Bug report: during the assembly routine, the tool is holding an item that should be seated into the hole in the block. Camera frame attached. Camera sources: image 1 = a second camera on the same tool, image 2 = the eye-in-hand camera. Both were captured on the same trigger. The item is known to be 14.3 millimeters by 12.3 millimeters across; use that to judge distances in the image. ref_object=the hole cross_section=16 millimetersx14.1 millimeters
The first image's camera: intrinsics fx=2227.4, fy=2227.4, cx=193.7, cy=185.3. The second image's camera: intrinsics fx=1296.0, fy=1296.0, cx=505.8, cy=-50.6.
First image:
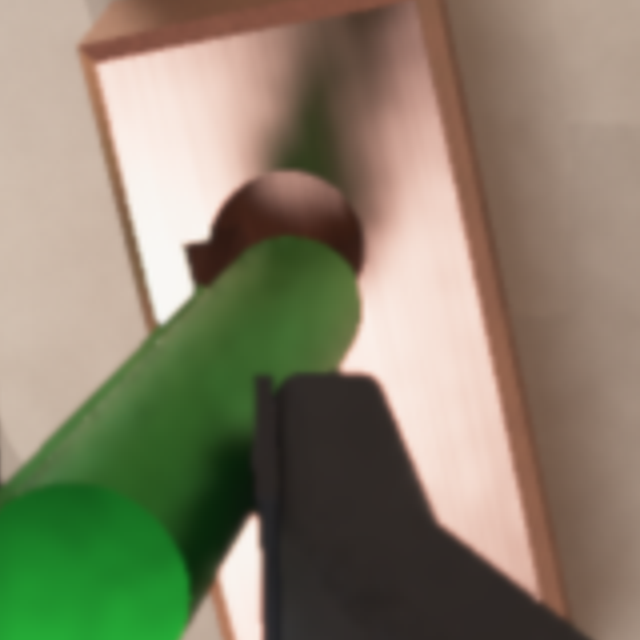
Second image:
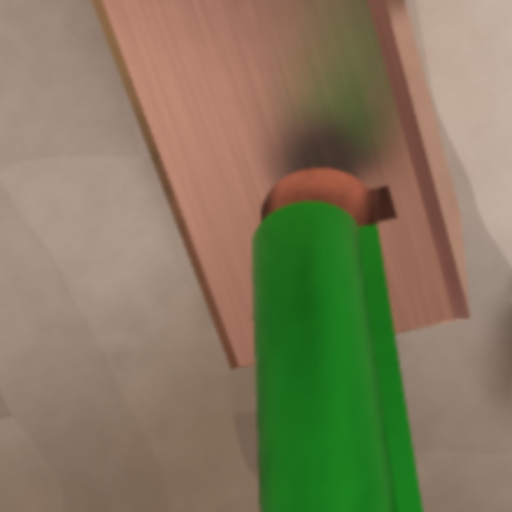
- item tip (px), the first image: (291, 308)
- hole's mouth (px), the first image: (285, 249)
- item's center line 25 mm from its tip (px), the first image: (233, 385)
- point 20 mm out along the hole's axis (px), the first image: (268, 321)
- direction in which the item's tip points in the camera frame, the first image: [0.21, -0.17, 0.96]
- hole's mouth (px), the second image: (319, 217)
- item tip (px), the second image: (306, 243)
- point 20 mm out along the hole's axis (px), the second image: (311, 331)
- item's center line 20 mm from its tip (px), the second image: (318, 379)
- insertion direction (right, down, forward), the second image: [-0.09, -0.41, 0.91]
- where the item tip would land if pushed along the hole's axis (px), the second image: (310, 199)
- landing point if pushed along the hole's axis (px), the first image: (297, 278)
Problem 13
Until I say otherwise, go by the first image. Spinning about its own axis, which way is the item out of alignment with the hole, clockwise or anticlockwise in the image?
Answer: It's out clockwise.
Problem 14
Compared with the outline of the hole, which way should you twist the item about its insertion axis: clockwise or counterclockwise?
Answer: Twist it counterclockwise.
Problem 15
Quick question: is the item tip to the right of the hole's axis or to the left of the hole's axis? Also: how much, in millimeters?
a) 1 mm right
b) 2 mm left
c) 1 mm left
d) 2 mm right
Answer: d
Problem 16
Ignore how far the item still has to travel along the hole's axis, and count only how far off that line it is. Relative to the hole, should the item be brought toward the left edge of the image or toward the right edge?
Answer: It should be brought toward the left edge.
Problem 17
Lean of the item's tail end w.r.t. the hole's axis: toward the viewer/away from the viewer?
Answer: toward
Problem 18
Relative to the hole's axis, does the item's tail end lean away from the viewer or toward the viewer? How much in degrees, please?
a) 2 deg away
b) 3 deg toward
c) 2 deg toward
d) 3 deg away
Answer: b
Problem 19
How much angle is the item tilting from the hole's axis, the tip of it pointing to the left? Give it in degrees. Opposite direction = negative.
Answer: -7
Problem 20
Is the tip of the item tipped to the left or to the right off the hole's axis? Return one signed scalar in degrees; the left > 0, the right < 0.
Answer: -7
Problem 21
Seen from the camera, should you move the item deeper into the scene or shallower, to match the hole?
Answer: Shallower
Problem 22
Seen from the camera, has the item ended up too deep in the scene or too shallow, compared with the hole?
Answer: Too deep
